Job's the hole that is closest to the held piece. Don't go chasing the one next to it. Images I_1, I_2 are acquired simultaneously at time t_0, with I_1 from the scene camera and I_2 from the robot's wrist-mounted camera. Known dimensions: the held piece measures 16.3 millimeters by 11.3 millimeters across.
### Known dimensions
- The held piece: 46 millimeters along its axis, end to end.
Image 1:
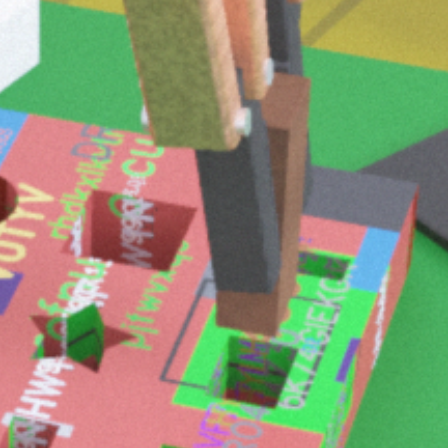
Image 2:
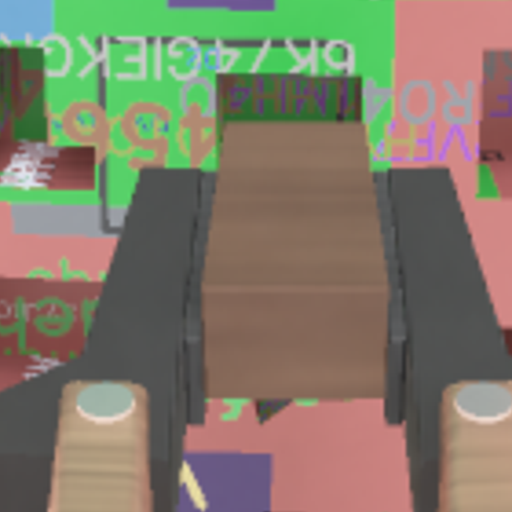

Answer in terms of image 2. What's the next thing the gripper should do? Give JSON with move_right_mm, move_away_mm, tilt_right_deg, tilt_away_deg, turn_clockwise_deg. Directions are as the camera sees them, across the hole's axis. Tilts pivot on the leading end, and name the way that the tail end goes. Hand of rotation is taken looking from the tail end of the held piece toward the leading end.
{"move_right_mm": -0.8, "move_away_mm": 0.2, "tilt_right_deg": 0, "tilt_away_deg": 0, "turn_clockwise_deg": 1}
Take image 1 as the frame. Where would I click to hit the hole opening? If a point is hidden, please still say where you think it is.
(251, 371)
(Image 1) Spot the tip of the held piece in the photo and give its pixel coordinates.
(255, 306)
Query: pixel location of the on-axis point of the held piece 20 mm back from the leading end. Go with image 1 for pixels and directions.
(261, 218)
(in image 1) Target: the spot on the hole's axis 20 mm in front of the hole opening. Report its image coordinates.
(256, 287)
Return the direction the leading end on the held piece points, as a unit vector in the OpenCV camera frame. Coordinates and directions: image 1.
[0.03, 0.76, 0.65]
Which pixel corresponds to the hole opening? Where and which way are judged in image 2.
(288, 124)
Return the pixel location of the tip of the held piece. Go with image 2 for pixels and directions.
(295, 167)
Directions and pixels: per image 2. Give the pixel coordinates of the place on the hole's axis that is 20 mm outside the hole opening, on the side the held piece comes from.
(288, 179)
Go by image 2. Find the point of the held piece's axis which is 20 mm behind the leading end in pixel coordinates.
(295, 232)
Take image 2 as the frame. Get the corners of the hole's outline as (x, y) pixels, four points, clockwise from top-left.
(216, 72), (362, 74), (360, 175), (216, 173)
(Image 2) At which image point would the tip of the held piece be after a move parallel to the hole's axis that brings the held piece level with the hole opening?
(295, 123)
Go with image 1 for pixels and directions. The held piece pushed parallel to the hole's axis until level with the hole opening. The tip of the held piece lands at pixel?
(251, 374)
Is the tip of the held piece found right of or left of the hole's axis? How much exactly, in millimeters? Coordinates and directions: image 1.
0 mm
